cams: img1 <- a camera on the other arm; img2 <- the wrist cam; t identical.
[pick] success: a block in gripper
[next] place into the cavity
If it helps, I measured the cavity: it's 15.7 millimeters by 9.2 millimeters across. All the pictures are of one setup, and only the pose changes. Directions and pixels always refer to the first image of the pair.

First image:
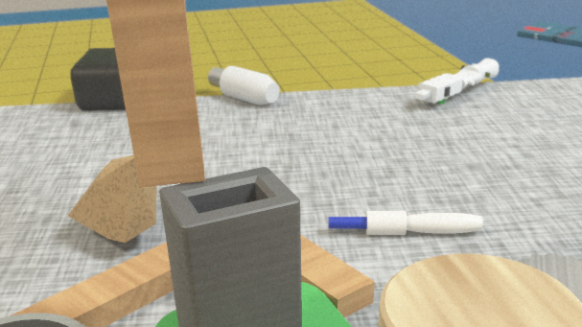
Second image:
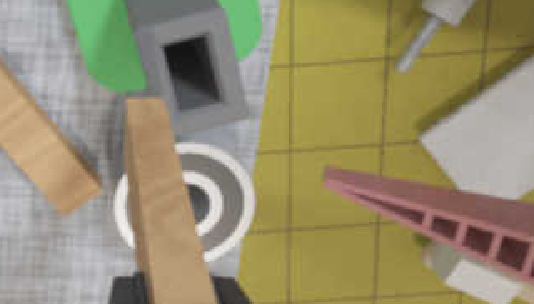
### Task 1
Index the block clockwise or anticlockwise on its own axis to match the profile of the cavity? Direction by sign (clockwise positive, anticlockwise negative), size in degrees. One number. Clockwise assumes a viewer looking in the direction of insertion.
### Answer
-16
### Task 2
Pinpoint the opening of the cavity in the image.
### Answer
[228, 193]

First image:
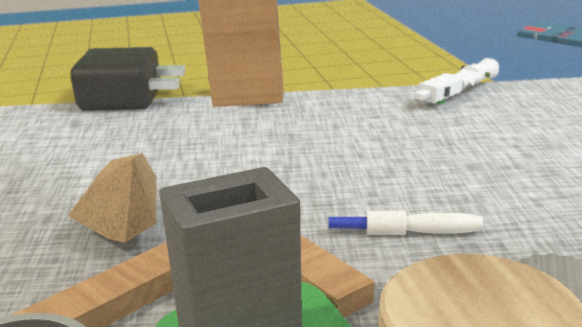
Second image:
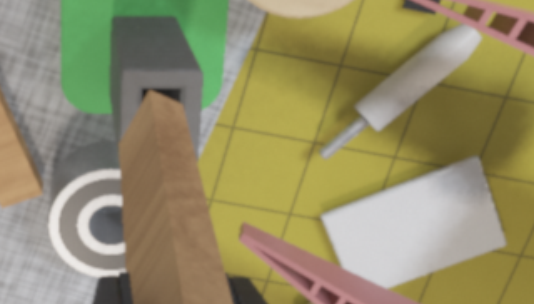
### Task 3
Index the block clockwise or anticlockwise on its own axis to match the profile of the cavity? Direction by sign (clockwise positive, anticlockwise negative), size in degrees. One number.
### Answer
-25
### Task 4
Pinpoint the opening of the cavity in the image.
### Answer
[228, 193]

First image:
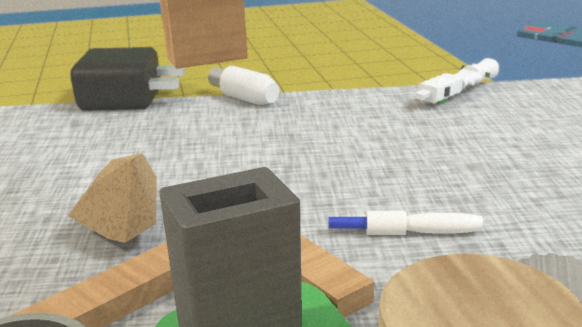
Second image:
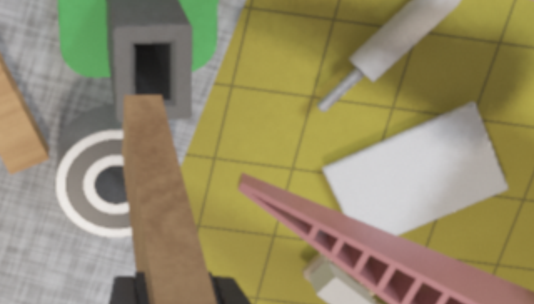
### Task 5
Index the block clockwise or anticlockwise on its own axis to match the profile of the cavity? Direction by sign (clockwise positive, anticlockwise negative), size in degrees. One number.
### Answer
-3
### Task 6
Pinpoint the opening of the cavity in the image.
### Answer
[228, 193]

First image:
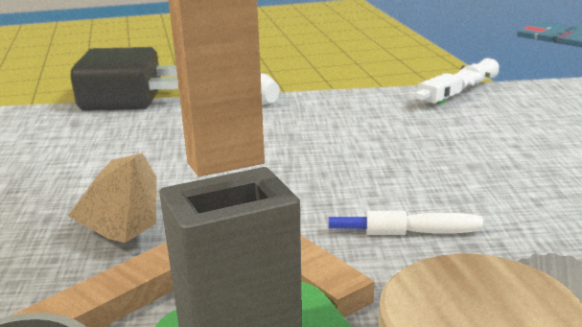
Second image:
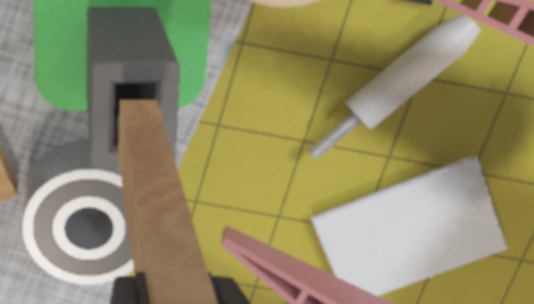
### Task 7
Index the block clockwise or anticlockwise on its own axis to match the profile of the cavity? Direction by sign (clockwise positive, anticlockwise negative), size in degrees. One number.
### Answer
0
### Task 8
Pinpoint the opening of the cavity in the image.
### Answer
[228, 193]

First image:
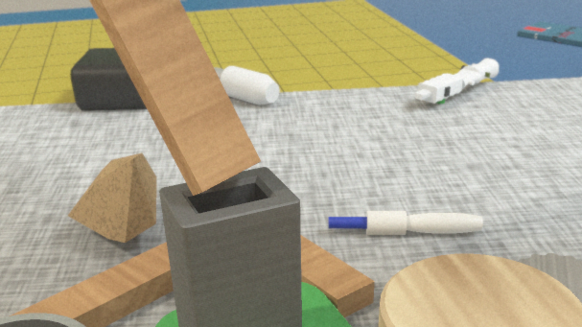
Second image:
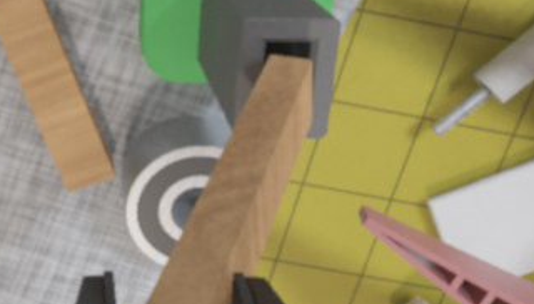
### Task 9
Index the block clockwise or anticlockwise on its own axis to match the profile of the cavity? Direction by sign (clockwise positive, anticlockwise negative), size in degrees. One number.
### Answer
7
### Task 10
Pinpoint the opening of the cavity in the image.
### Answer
[228, 193]
